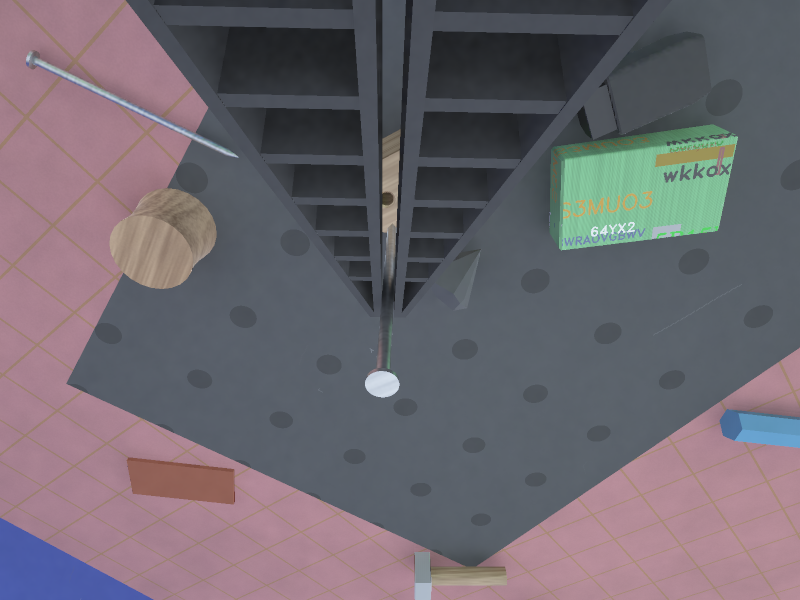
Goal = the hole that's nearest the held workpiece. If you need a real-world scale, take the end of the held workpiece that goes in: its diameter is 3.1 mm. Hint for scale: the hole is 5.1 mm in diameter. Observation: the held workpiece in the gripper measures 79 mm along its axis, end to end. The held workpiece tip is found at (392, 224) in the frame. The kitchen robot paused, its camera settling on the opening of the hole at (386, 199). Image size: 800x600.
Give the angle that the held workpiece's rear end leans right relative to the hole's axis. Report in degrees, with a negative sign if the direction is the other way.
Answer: -1
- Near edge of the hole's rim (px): (386, 192)
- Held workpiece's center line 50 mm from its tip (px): (387, 305)
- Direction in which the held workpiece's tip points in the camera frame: [0.03, -0.53, 0.85]
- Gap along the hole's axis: 22.3 mm
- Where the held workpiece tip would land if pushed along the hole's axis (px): (393, 199)
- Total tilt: 1°
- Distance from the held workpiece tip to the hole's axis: 2.4 mm
